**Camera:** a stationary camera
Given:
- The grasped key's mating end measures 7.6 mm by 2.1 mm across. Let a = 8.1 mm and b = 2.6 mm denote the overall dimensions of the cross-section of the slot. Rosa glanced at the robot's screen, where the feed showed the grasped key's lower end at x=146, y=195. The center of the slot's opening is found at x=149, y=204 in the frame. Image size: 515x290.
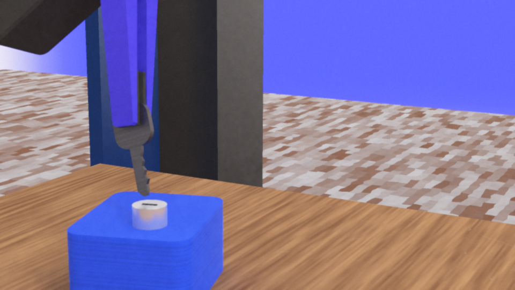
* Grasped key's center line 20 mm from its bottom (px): x=138, y=156
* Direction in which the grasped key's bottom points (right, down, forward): [0.20, 0.97, -0.15]
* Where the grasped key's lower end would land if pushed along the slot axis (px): x=146, y=202
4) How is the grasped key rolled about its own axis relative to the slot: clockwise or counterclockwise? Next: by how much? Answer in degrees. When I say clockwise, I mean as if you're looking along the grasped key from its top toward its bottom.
Unclear from this view: probably between 27.0 deg clockwise and 4.0 deg counterclockwise. I'd look again from closer, or from another side.
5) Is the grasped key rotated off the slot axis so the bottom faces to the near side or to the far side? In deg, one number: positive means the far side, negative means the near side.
-22.5
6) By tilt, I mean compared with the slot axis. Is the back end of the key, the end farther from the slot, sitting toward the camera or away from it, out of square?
Away from it
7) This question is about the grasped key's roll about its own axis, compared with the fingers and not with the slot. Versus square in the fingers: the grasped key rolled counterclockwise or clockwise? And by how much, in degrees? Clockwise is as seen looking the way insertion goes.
Can't tell exactly from this view: somewhere between 21.0 deg clockwise and 10.0 deg counterclockwise. A closer look or another angle would help.
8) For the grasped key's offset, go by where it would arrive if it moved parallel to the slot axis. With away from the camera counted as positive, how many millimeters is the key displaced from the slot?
5 mm
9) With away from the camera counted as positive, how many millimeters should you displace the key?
-5 mm
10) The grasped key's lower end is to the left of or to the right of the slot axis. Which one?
Left
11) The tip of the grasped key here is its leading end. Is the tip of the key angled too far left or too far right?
Too far right
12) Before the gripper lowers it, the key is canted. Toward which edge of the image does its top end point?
Left
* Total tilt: 24.3 deg
